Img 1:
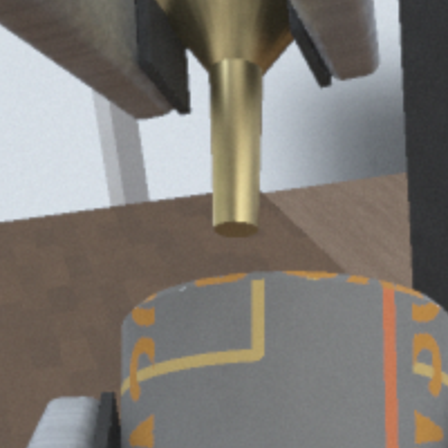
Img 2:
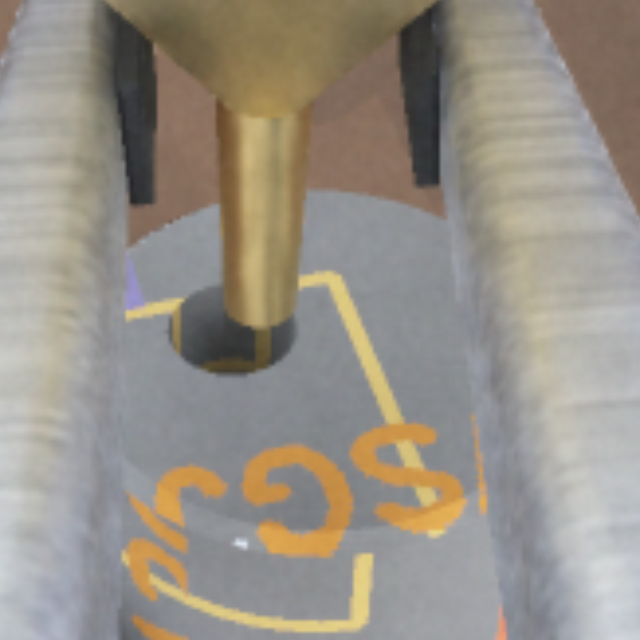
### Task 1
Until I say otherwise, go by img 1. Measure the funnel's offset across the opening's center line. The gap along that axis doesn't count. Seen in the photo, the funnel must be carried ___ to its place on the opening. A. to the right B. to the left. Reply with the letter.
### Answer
A
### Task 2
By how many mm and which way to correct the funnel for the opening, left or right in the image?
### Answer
0.8 mm right
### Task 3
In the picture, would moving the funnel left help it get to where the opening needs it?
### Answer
No
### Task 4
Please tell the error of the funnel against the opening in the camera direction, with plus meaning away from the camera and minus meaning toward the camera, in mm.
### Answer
-8.6 mm
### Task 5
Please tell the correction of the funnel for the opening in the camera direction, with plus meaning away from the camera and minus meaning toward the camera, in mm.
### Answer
+8.6 mm
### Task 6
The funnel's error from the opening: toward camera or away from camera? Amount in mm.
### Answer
Toward camera, 8.6 mm.
